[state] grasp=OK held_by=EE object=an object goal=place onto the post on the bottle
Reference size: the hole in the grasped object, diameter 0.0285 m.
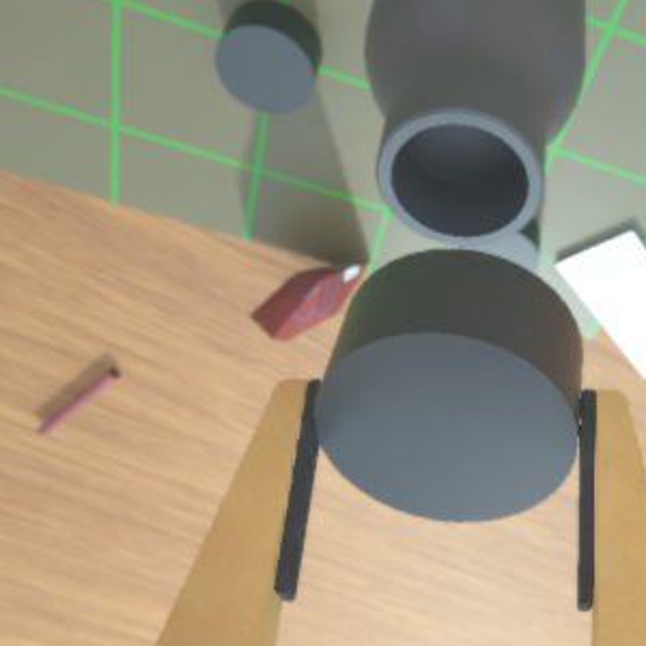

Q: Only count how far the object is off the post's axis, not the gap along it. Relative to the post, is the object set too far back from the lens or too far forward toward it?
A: Too far back from the lens, 2.4 mm.
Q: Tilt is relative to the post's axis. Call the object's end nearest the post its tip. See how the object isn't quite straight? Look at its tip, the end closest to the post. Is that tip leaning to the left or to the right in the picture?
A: Right
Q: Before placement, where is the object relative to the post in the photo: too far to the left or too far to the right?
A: It's too far to the right.
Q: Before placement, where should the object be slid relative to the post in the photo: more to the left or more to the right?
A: It should be slid more to the left.
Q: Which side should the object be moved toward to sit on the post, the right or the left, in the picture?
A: left
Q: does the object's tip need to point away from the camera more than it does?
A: no
